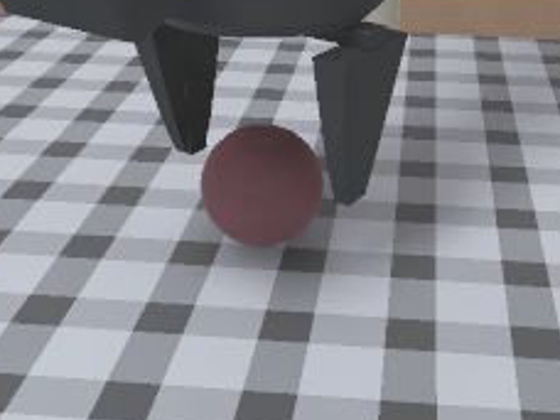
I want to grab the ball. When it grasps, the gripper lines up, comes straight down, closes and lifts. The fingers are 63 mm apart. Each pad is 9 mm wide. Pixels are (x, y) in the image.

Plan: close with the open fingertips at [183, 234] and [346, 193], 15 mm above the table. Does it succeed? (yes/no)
yes
